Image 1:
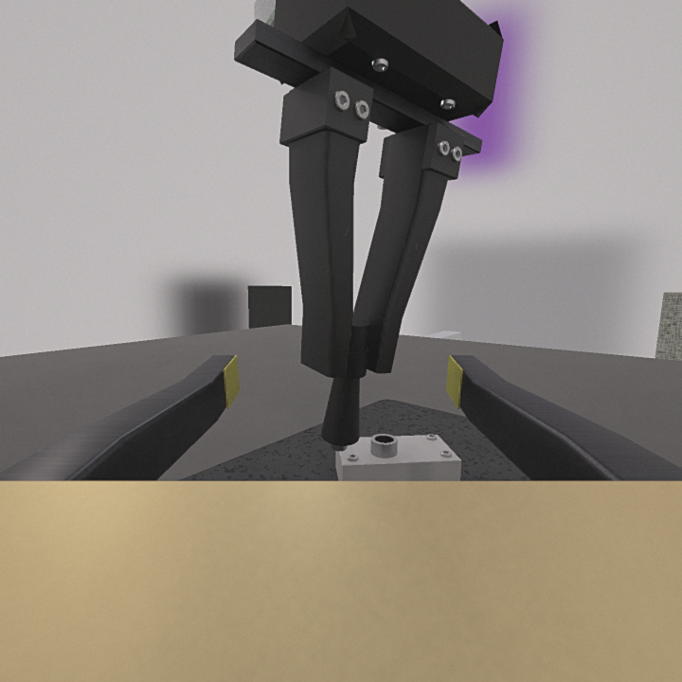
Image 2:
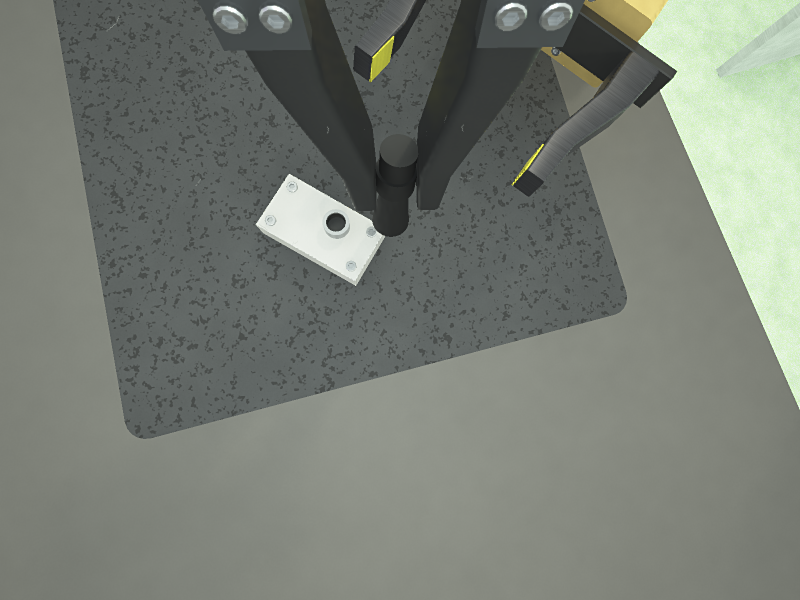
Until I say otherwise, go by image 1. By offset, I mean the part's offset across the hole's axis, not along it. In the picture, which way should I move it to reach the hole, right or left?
right
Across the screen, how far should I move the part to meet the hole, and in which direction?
21.5 mm to the right
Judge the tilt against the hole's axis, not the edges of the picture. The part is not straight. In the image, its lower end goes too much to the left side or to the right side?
left
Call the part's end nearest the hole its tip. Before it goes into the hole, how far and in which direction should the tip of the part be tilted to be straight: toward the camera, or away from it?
8° toward the camera
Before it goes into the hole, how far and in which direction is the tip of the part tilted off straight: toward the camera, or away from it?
8° away from the camera
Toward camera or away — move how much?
15.4 mm away from the camera.
